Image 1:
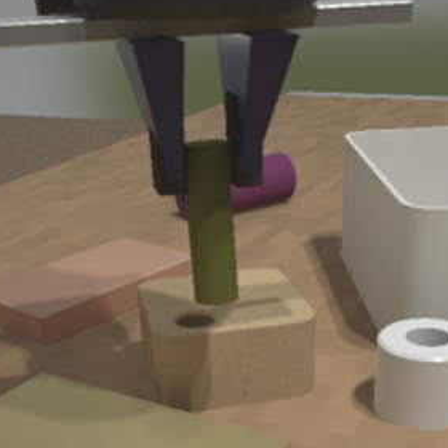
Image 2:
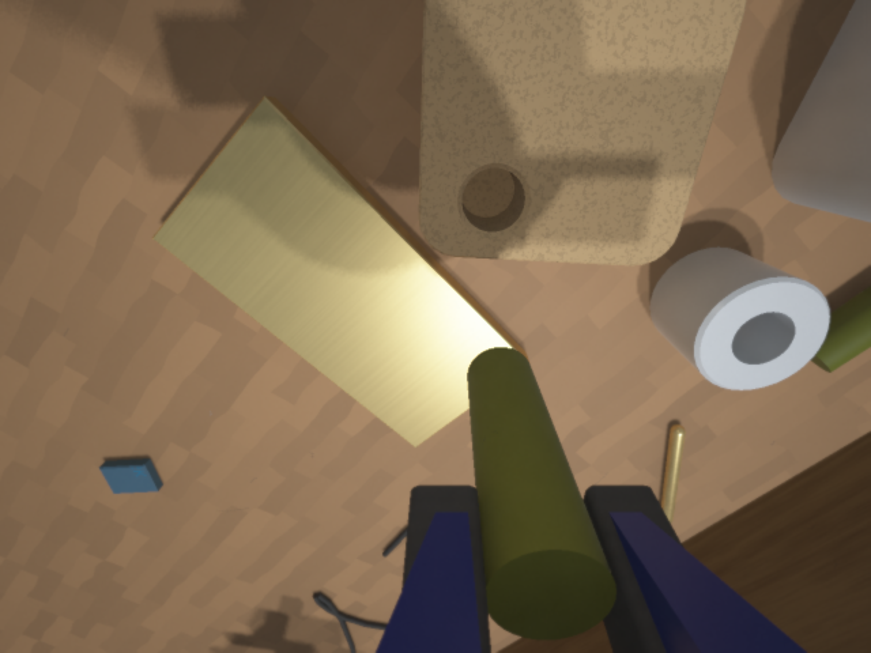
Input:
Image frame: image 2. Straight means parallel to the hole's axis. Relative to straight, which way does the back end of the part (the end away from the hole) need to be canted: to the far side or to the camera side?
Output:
Far side
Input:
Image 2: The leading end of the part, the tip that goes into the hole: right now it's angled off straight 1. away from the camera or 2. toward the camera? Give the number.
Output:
1
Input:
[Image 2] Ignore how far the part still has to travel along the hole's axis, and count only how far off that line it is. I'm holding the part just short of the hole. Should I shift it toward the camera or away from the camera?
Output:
I should shift it toward the camera.
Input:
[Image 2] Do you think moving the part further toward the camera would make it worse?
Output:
No
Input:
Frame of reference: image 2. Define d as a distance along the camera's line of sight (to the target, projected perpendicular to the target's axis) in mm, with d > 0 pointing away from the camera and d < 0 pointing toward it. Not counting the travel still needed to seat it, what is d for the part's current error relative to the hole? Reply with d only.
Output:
35.5
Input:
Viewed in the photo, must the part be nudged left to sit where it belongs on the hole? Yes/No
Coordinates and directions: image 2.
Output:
No
